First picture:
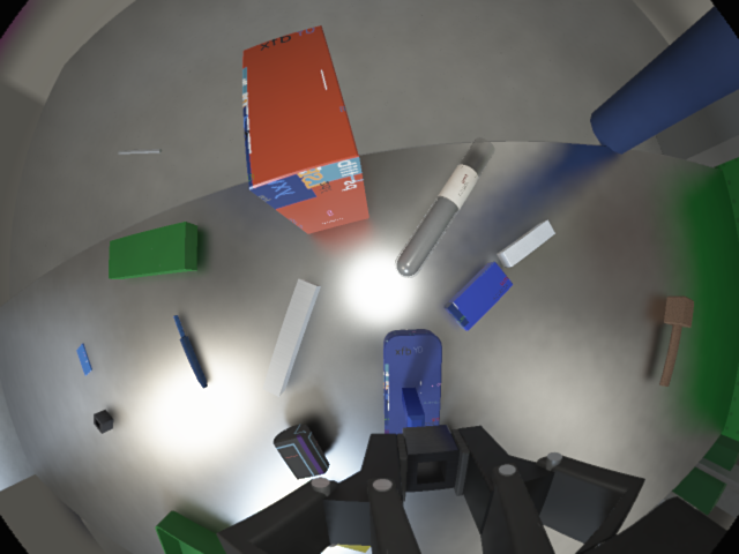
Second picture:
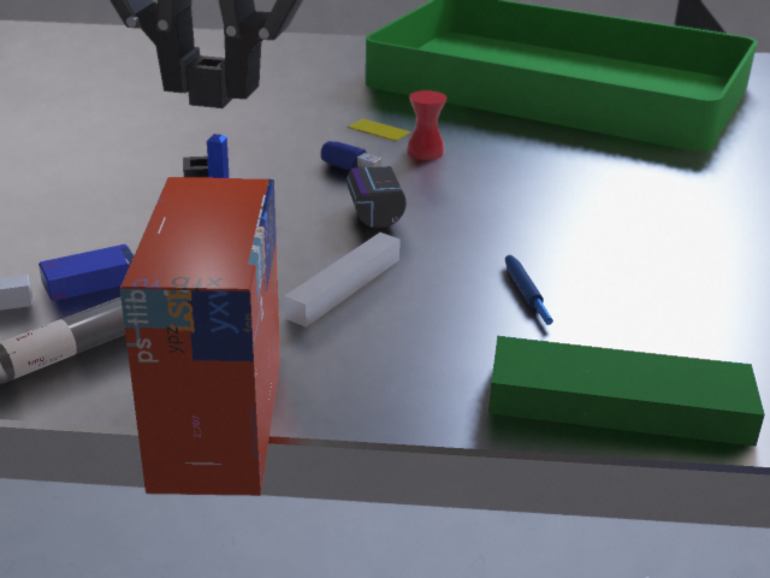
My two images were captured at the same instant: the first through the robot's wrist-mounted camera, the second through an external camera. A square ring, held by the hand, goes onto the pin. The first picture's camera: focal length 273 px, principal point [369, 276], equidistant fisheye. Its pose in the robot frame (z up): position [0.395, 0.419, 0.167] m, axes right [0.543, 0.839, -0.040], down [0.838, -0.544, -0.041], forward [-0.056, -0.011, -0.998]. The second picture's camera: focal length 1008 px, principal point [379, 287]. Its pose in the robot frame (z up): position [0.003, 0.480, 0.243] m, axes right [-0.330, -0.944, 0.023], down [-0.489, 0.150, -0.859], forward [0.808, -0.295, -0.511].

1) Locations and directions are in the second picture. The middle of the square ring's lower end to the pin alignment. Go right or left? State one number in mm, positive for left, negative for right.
-0.9
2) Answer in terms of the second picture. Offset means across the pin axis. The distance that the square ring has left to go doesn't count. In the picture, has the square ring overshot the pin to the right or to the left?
It has overshot to the left.
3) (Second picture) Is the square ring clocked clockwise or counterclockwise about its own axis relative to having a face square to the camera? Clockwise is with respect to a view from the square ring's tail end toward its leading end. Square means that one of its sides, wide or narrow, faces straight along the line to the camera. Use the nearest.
Clockwise
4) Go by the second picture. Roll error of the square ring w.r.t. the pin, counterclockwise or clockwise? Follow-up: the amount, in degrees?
0°
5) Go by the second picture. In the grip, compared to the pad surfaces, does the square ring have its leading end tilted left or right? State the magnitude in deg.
0°
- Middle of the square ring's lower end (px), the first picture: [424, 444]
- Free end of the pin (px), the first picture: [416, 424]
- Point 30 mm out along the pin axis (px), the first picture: [426, 463]
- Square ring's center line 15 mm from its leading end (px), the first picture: [430, 466]
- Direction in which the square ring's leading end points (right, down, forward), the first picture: [0.04, 0.04, 1.00]
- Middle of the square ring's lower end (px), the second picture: [212, 101]
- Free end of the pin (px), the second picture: [216, 135]
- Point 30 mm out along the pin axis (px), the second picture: [212, 75]
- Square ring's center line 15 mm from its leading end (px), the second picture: [210, 70]
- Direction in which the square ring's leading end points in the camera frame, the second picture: [-0.02, 0.86, 0.51]
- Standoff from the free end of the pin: 17.5 mm
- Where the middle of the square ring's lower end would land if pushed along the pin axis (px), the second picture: [214, 135]
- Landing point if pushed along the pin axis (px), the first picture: [418, 423]
